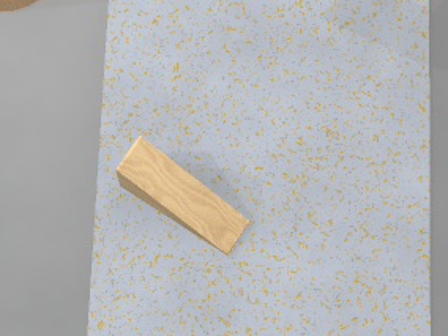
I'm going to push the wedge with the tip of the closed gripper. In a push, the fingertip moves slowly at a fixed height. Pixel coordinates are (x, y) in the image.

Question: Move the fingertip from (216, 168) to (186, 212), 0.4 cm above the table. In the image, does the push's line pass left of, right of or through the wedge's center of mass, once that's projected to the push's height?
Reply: Right of it

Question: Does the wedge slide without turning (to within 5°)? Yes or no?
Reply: No
